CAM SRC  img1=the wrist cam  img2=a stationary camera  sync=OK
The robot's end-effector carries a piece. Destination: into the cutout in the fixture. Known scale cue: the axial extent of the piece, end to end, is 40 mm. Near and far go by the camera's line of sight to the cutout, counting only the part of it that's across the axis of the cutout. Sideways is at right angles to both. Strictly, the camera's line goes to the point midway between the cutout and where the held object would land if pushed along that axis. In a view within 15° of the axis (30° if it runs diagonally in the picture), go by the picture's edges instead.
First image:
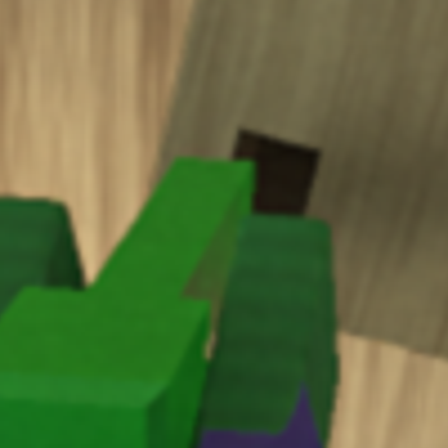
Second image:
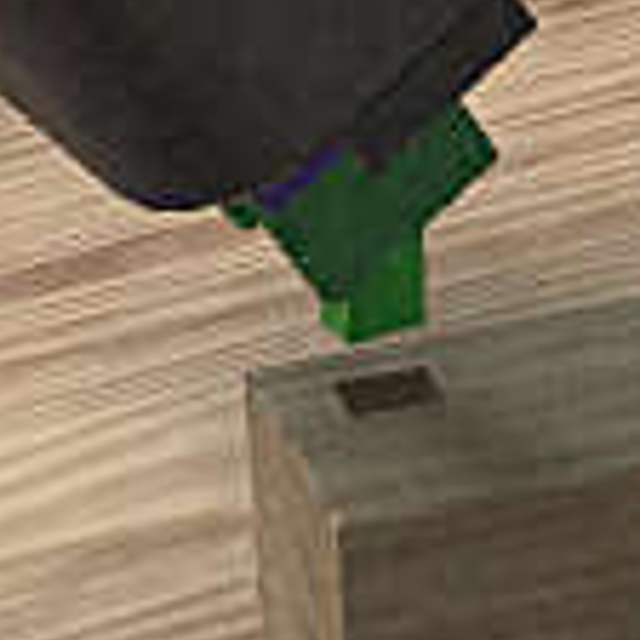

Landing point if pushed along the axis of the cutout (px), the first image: (228, 181)
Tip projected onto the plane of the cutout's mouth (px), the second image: (376, 376)
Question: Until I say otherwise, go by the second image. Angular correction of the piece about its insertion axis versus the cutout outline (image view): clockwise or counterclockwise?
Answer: clockwise
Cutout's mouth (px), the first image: (267, 189)
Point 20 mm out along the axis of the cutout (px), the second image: (379, 194)
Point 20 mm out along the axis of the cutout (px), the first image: (216, 291)
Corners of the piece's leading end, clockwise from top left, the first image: (176, 156), (252, 161), (250, 256), (175, 251)
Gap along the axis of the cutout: 6 mm
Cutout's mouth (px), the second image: (388, 391)
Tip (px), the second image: (373, 322)
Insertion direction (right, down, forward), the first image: [-0.01, -0.28, 0.96]
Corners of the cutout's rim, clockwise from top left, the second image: (330, 383), (425, 365), (447, 399), (351, 417)
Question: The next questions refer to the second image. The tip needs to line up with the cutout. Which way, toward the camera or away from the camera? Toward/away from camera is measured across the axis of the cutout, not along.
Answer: Toward
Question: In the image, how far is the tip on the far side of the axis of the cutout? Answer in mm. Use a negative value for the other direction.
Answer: +3
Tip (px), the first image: (213, 206)
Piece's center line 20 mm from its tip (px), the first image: (150, 317)
